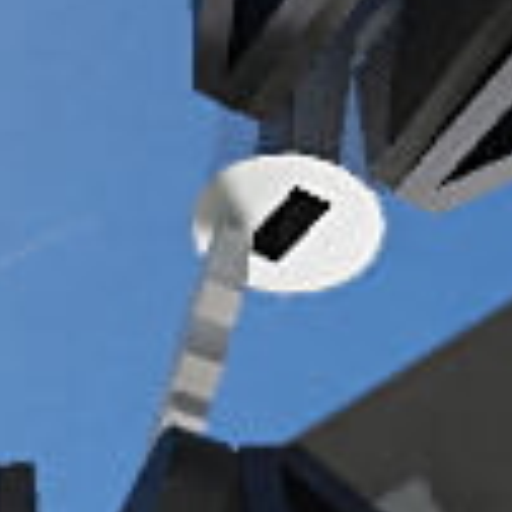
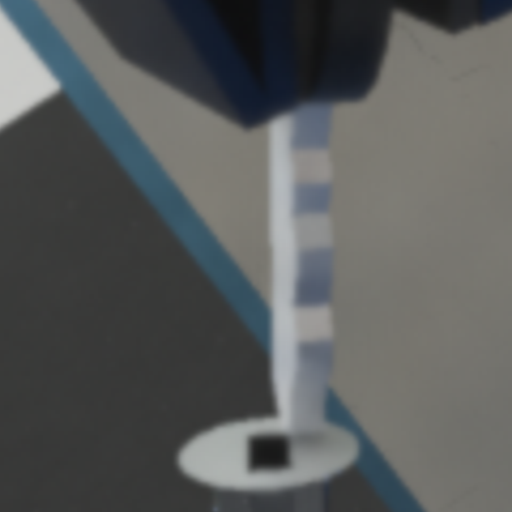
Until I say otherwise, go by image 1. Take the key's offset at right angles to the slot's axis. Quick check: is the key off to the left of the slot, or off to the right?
It's off to the left.
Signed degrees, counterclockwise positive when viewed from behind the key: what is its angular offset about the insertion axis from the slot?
+13
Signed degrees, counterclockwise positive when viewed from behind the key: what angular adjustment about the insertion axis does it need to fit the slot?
-13
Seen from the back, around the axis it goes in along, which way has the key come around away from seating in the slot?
Counterclockwise
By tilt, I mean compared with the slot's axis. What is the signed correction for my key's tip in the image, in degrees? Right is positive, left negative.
-5°
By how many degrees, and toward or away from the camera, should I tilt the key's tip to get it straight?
3 degrees, away from the camera.
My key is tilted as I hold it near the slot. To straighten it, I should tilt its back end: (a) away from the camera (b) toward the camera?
b
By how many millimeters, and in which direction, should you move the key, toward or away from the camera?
1.2 mm toward the camera
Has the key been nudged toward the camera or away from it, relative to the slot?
Away from it
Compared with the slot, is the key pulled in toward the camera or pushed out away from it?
Pushed out
